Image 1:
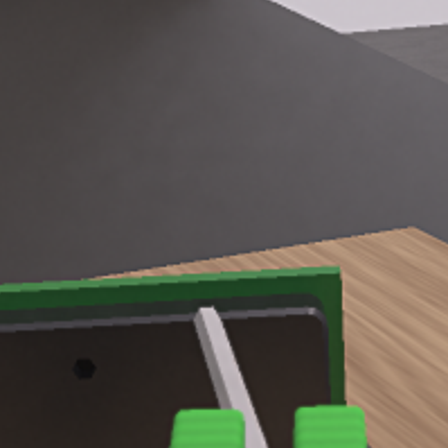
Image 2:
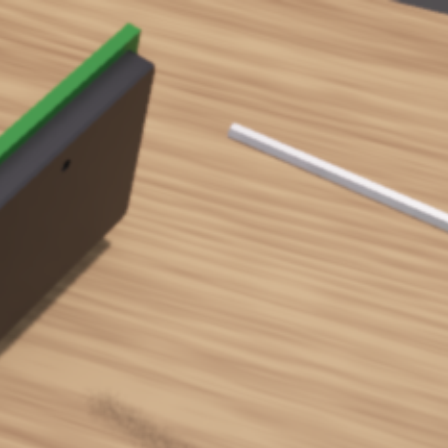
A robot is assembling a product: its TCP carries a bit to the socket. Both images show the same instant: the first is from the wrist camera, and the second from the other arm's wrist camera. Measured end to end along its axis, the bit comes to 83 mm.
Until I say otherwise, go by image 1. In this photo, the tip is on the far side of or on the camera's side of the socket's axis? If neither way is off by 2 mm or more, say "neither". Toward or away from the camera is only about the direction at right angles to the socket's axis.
camera's side
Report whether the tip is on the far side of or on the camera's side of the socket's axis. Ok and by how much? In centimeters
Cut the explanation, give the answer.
1.90 cm to the camera's side
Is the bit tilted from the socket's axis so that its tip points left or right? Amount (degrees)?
4° left
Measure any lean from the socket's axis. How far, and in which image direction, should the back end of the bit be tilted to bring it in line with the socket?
4° to the left
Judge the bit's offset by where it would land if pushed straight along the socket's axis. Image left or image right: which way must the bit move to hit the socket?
Image left
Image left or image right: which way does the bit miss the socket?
Image right
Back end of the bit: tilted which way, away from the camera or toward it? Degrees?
Toward the camera, 5°
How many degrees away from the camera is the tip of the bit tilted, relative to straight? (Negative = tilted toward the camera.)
5°
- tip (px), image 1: (206, 318)
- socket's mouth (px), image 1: (84, 369)
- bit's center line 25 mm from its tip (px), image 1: (223, 369)
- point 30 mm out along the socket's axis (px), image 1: (71, 446)
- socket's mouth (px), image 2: (66, 165)
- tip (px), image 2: (230, 130)
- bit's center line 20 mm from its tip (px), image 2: (312, 165)
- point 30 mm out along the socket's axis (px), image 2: (167, 229)
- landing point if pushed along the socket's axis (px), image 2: (121, 67)
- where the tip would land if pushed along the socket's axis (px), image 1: (205, 253)
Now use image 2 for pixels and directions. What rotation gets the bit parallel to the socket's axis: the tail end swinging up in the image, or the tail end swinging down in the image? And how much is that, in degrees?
6° down
